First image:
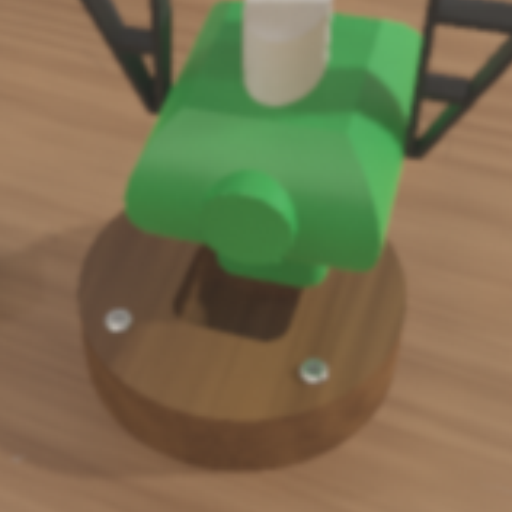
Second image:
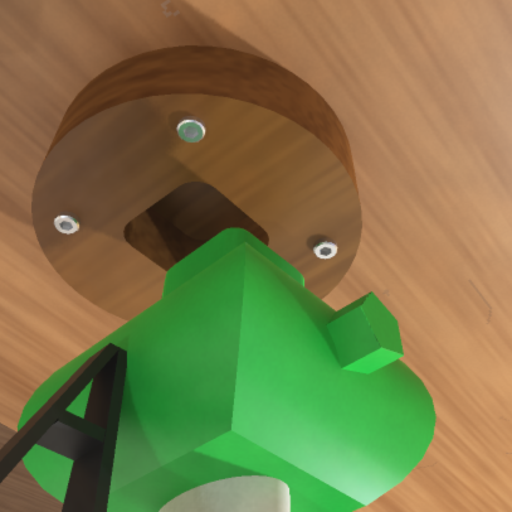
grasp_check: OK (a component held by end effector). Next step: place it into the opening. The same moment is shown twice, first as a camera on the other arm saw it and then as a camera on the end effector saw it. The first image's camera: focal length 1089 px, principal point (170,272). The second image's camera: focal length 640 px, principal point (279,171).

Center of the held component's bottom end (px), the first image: (280,243)
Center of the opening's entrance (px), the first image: (241,288)
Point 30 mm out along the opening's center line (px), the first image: (242,190)
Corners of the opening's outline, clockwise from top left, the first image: (203,234), (314,260), (282,347), (165,317)
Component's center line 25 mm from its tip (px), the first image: (283,157)
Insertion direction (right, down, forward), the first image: [0.04, 0.67, 0.74]
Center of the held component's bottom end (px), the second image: (235,275)
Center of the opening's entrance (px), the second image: (196,237)
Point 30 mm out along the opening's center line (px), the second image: (183,348)
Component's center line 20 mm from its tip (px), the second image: (230,353)
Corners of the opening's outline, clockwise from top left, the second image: (113,233), (197,173), (279,242), (196,292)
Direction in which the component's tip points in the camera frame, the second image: [-0.01, -0.61, 0.79]
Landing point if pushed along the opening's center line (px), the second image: (237,241)
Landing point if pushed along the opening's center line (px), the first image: (278,275)

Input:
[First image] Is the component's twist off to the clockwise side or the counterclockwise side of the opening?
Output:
counterclockwise

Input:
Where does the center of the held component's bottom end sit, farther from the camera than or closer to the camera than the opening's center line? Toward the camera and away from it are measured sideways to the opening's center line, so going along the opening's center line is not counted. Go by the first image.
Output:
Farther

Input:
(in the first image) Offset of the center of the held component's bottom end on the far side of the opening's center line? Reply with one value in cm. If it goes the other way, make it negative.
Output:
+0.42

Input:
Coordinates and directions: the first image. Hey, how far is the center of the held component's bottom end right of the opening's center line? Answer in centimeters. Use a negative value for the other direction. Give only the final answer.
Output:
+0.82
